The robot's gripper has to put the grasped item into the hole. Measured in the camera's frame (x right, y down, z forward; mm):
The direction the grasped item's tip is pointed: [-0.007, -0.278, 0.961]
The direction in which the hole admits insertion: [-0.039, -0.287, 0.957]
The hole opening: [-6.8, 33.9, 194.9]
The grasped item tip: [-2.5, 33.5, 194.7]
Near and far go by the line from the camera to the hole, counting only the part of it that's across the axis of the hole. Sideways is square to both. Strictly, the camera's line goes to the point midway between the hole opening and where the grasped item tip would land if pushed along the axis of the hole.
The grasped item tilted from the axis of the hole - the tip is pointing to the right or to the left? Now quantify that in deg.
Right, 2 deg
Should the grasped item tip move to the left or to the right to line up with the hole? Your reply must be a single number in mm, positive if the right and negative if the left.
-4
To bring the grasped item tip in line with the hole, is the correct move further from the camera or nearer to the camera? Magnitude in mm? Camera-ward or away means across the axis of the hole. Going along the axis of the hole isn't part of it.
0 mm
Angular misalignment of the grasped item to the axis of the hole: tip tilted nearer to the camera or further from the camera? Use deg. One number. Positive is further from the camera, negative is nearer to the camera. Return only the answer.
1
